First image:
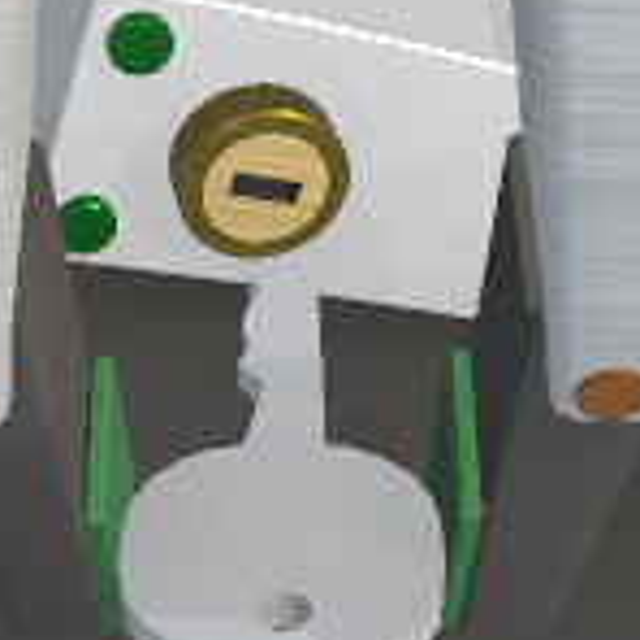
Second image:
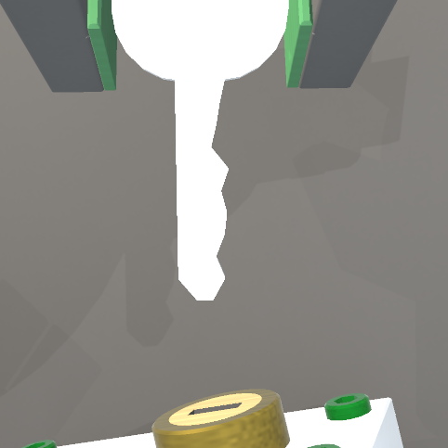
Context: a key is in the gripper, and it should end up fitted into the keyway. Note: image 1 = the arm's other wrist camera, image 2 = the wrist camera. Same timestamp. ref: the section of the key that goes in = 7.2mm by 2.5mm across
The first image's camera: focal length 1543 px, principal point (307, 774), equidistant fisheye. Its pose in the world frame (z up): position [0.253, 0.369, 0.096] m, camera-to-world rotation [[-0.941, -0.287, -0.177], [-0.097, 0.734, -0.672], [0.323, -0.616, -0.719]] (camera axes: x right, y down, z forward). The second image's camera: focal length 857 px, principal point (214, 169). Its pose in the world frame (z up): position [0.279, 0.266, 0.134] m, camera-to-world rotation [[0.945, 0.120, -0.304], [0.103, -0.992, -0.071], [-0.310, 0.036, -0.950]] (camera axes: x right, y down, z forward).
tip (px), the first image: (277, 267)
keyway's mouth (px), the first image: (265, 188)
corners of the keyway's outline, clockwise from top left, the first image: (235, 171), (303, 182), (295, 205), (227, 194)
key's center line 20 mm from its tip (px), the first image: (279, 388)
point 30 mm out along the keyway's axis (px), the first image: (337, 364)
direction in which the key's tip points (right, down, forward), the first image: [-0.02, -0.76, 0.65]
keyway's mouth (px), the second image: (215, 408)
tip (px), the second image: (205, 298)
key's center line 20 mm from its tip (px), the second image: (202, 154)
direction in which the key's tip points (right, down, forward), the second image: [0.02, 1.00, 0.03]
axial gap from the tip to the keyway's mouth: 15 mm
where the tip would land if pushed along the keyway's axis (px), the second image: (230, 406)
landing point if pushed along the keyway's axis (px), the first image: (245, 185)
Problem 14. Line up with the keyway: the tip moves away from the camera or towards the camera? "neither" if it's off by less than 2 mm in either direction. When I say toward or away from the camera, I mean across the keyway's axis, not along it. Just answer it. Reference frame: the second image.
neither
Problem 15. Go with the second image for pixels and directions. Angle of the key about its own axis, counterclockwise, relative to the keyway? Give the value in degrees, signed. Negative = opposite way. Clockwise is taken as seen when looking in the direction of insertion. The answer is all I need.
+19
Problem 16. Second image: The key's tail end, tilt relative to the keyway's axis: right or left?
right
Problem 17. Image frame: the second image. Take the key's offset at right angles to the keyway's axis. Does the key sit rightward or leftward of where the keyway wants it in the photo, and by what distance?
Rightward, 2 mm
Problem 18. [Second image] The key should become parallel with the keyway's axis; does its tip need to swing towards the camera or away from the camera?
towards
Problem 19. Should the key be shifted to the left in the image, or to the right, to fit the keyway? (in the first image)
It should be shifted to the right.
